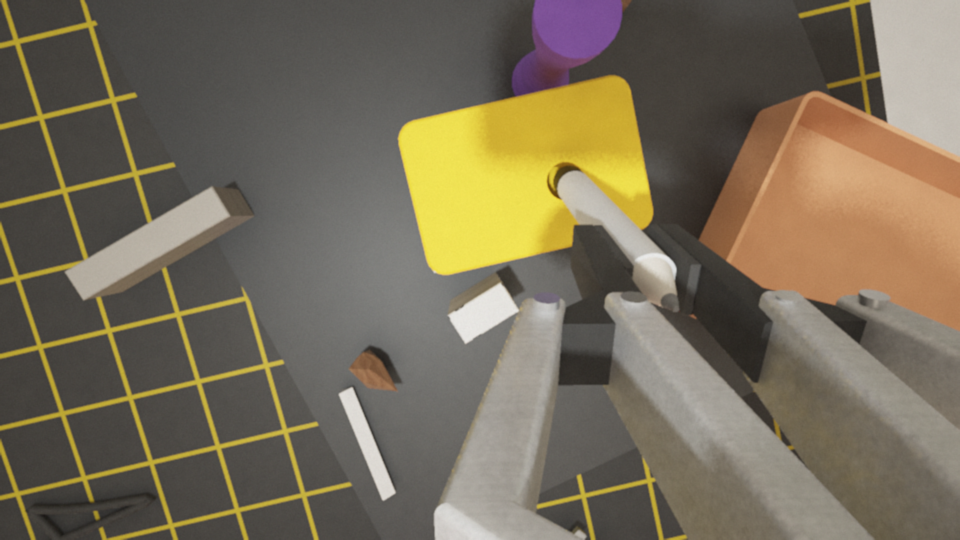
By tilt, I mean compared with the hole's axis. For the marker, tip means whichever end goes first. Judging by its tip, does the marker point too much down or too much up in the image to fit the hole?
up
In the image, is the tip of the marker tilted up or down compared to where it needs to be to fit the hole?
up
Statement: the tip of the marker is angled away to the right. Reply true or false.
false
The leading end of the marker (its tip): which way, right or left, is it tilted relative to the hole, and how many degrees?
Left, 2°
